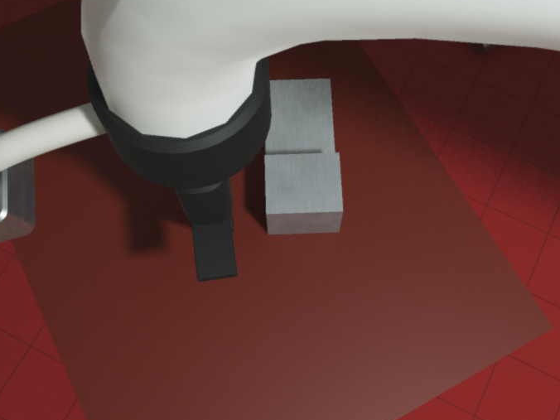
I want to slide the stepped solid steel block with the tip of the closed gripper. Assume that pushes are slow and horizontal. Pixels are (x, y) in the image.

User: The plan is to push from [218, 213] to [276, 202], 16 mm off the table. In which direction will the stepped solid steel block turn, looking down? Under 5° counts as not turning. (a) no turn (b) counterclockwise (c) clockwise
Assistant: b
